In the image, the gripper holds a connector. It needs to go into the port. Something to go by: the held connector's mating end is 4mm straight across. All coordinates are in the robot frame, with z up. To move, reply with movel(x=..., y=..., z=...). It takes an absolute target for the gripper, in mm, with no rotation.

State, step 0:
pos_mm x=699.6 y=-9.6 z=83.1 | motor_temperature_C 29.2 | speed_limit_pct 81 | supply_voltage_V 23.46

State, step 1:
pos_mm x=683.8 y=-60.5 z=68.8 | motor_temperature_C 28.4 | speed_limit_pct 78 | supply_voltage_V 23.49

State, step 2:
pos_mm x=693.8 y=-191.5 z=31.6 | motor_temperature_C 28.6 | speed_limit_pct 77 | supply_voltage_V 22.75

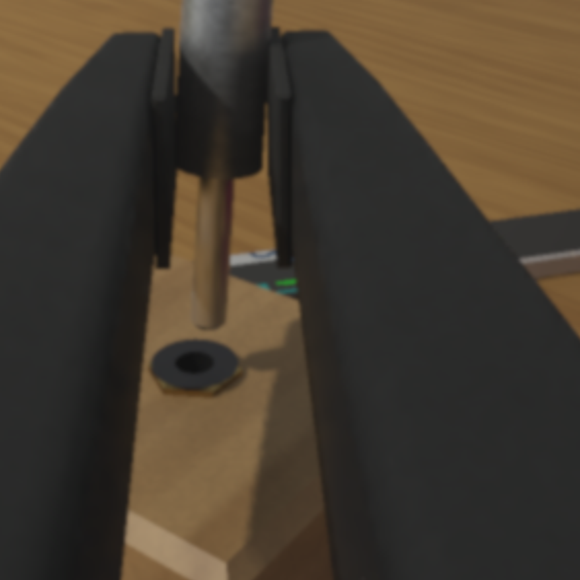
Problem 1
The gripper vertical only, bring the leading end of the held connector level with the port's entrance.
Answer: movel(x=693.8, y=-191.5, z=27.2)
